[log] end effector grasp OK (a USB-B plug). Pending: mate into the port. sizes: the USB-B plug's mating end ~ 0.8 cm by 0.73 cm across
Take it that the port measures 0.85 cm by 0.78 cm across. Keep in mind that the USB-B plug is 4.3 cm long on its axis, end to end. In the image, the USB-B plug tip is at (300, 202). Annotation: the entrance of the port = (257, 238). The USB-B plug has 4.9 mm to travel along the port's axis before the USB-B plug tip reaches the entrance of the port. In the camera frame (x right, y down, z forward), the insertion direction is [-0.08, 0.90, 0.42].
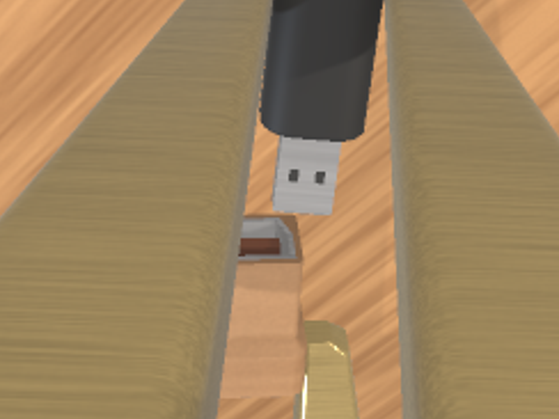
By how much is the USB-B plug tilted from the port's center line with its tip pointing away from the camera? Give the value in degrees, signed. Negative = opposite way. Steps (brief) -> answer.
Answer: If it were straight, the USB-B plug would be seen about 55° from end-on
It's seen about 63° from end-on
Its rear end leans 63 - 55 = 8° away from the camera, so its tip points towards the camera
Answer: -8
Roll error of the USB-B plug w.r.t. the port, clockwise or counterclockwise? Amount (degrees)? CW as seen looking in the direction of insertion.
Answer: 4 degrees clockwise
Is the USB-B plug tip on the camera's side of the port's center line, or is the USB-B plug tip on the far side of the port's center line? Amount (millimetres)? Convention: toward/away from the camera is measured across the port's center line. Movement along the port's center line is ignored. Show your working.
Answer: Tip at (300, 202), port at (257, 238)
Gap along the axis ≈ 4.9 mm
Pushed straight in, it lands at (298, 231)
Its miss has a component of 9.7 px away from the camera
Scale that way ≈ 4.34 px/mm
Offset = 9.7 / 4.34 = 2.2 mm
Answer: 2.2 mm to the far side
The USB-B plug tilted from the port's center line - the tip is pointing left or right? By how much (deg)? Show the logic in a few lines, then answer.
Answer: Tip at (300, 202)
20 mm back along its center line: (318, 67)
If it were straight, that would be at (310, 75)
The difference has a component of 7.8 px right
At about 7.55 px/mm, that's 7.8 / 7.55 = 1.0 mm
Its rear end leans asin(1.0 / 20) = 3° that way, so its tip points left
Answer: 3 degrees left
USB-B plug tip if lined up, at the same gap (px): (259, 208)
